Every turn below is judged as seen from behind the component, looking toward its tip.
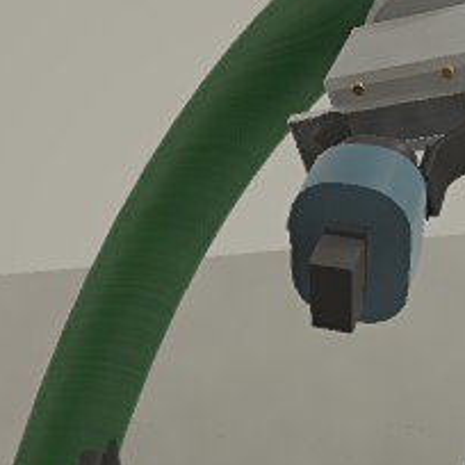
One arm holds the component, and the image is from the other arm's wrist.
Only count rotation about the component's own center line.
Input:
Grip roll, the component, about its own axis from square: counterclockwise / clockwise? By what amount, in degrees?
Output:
counterclockwise, 17.7 degrees
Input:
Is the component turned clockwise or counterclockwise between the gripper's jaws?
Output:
counterclockwise
